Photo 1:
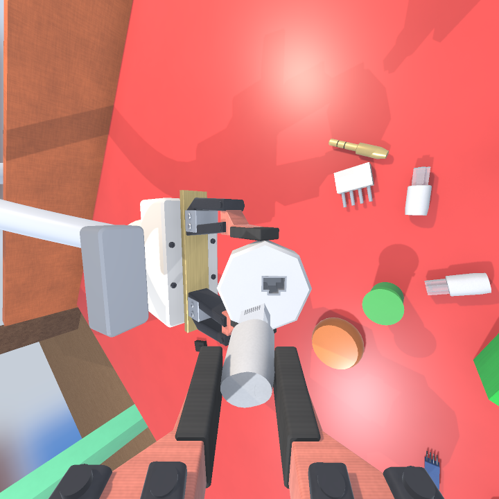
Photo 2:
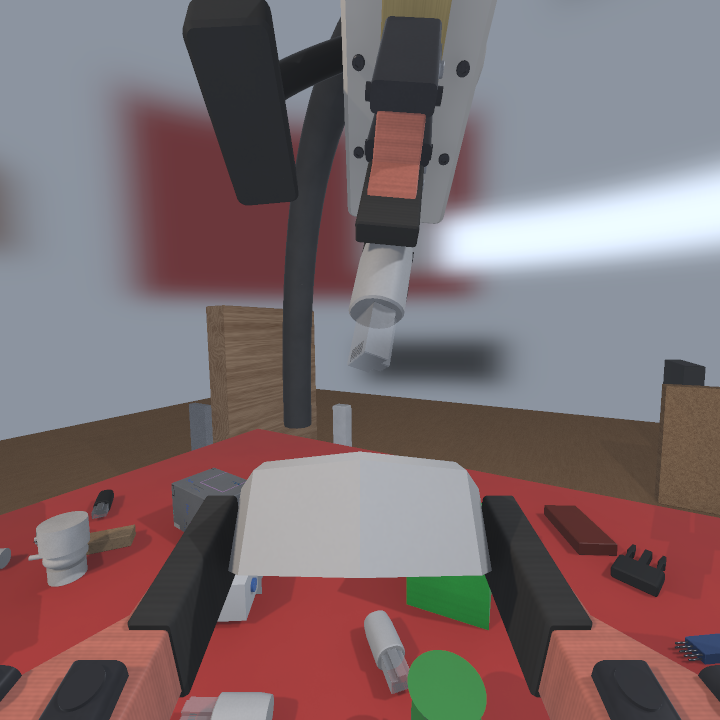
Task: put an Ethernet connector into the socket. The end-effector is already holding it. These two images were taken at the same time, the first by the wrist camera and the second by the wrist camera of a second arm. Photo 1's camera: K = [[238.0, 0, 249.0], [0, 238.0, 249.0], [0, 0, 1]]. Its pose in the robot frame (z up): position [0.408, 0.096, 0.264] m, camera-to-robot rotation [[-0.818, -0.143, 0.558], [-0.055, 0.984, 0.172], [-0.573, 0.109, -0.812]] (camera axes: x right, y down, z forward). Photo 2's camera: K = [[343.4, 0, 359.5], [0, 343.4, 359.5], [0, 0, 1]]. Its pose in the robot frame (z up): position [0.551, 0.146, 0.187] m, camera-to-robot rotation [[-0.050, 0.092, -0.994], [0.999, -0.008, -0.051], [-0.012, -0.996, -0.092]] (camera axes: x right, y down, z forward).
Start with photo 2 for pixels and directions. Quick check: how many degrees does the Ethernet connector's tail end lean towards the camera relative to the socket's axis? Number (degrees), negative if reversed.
6
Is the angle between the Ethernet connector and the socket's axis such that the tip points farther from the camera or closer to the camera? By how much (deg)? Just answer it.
farther, 6°
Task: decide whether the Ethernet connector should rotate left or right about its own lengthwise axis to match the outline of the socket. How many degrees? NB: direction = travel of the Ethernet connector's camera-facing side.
left, 25°
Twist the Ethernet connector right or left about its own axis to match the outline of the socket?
left
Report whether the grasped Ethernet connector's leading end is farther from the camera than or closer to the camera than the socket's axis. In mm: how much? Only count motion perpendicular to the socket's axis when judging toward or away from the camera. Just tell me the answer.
closer, 11 mm
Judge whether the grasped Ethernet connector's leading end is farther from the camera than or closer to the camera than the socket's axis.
closer
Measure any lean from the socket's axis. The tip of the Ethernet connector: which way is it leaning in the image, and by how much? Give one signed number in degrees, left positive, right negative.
10°
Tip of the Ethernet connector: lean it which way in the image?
Right
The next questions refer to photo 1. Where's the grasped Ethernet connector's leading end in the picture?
(255,312)
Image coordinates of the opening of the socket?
(273,283)
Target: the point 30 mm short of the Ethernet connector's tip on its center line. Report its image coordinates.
(249,364)
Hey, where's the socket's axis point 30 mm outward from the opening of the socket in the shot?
(280,303)
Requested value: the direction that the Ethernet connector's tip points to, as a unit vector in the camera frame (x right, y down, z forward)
[0.10, -0.32, 0.94]
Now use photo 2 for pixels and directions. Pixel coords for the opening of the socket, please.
(346,484)
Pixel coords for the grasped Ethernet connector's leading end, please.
(366,363)
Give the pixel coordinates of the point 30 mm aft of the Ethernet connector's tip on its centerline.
(383,271)
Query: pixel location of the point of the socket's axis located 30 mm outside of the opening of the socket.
(348,376)
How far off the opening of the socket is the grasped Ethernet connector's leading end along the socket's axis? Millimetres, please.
28 mm
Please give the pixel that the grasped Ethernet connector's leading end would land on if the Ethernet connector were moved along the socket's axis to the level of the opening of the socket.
(367,475)
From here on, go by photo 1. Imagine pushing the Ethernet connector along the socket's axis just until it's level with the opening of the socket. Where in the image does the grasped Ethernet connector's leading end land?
(254,292)
